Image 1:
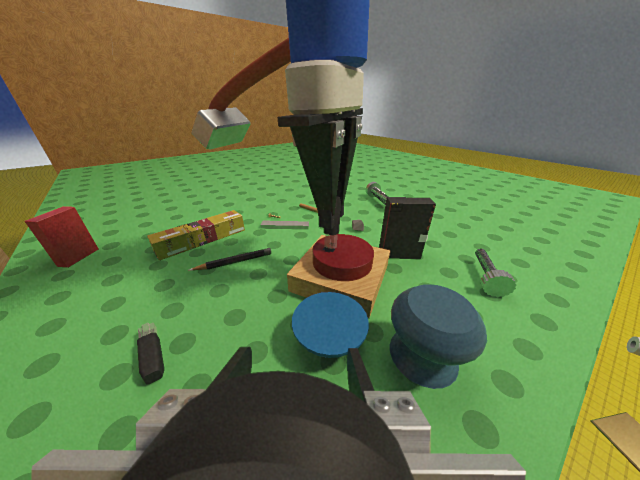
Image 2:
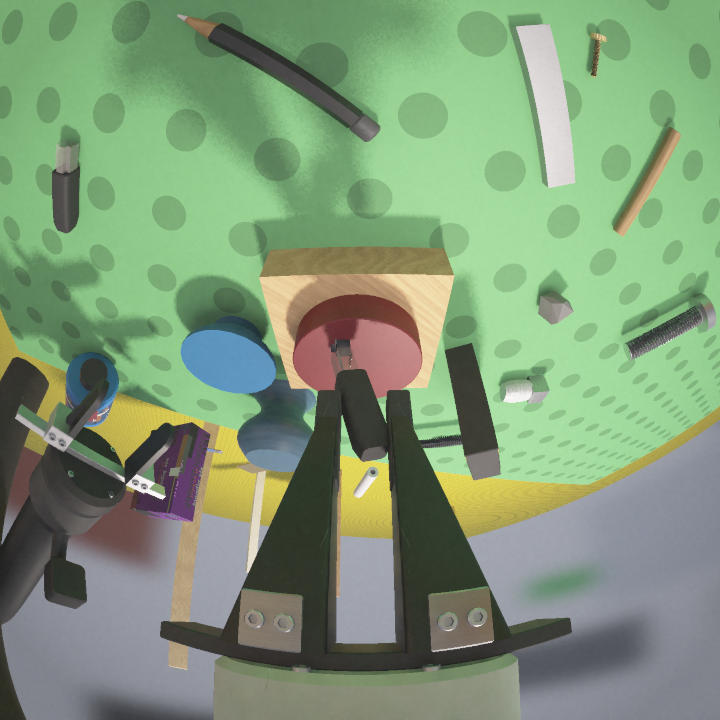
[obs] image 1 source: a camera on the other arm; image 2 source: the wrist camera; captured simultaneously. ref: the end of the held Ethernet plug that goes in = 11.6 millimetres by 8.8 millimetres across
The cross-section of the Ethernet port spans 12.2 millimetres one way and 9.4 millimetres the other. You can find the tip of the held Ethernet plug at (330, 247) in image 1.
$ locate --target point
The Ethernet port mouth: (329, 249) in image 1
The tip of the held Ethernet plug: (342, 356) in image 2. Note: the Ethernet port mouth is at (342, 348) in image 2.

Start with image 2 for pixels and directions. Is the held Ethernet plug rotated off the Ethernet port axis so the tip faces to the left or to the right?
left
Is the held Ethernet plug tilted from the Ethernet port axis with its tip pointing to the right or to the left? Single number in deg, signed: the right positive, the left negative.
-15
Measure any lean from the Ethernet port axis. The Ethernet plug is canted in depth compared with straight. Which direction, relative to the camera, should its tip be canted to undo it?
Toward the camera
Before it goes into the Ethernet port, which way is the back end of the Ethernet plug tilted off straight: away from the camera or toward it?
The back end is tilted 6° toward the camera.
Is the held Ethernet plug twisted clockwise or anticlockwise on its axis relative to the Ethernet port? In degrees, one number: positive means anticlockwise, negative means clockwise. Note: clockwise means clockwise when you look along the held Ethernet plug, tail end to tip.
-11
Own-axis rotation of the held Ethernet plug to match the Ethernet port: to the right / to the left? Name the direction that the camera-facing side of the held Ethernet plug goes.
left
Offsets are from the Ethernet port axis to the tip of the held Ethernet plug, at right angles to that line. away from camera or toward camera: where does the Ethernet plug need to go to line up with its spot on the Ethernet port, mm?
toward camera, 1.6 mm
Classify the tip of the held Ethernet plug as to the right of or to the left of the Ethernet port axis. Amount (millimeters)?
0.0 mm
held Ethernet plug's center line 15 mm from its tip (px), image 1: (331, 233)
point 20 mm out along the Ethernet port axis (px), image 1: (329, 233)
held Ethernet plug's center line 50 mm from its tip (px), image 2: (372, 446)
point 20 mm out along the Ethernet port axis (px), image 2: (341, 382)
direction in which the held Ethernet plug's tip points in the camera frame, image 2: [-0.28, -0.69, 0.67]
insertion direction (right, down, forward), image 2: [-0.01, -0.77, 0.64]
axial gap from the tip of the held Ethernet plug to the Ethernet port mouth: 3.4 mm
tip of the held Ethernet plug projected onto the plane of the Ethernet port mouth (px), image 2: (342, 350)
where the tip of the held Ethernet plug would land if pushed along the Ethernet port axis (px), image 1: (330, 249)
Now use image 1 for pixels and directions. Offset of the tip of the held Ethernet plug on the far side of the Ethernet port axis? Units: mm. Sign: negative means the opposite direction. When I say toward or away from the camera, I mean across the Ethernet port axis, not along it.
-0.7
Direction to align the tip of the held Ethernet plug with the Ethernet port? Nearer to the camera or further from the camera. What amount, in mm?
further, 0.7 mm
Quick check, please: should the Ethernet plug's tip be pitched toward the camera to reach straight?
No
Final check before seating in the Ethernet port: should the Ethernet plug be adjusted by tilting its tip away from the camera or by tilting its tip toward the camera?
It should be adjusted by tilting its tip 16° away from the camera.
